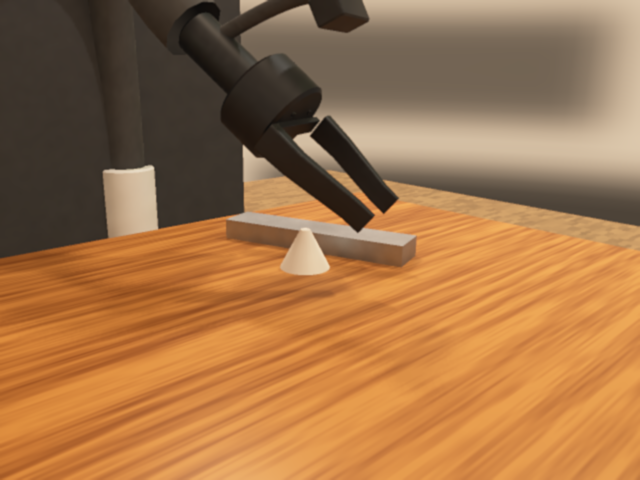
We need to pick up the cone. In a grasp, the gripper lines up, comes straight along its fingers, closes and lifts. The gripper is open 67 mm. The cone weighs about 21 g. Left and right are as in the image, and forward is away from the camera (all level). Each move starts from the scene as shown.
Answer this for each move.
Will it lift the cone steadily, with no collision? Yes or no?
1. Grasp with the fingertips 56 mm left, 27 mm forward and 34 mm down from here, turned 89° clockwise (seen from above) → No
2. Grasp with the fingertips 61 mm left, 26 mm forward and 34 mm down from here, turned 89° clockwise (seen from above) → No
